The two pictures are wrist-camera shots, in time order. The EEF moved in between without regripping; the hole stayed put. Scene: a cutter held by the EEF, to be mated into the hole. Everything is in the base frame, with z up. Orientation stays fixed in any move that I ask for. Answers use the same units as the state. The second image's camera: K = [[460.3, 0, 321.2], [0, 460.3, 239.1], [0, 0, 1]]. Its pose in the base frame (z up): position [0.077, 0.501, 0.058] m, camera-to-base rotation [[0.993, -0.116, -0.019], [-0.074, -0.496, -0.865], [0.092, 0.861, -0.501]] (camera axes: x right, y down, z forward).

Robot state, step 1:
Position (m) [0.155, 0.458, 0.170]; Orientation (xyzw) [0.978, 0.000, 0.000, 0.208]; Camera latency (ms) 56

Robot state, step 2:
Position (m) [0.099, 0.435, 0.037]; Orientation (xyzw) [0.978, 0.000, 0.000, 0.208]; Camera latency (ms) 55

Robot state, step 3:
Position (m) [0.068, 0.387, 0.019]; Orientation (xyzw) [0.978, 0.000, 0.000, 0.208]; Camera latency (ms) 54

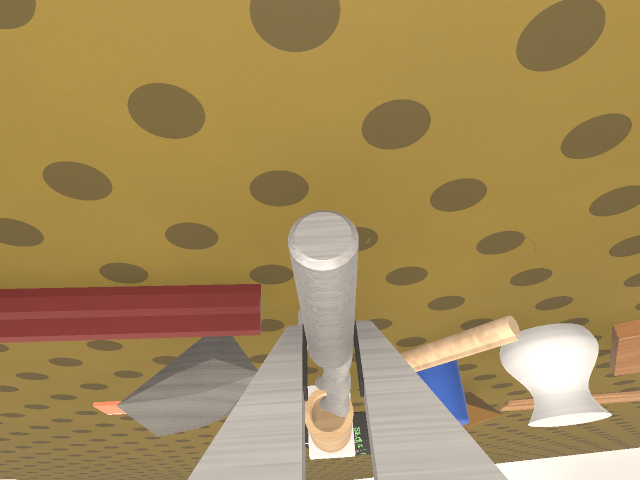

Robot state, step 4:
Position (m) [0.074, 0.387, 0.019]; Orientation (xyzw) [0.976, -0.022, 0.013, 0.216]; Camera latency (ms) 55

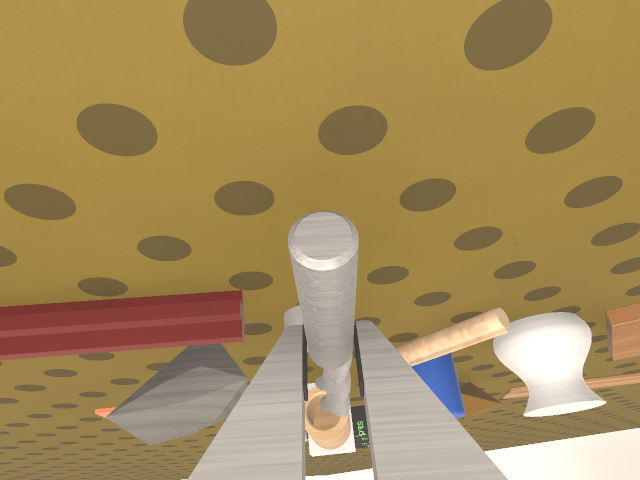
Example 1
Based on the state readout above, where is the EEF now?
[0.074, 0.387, 0.019]
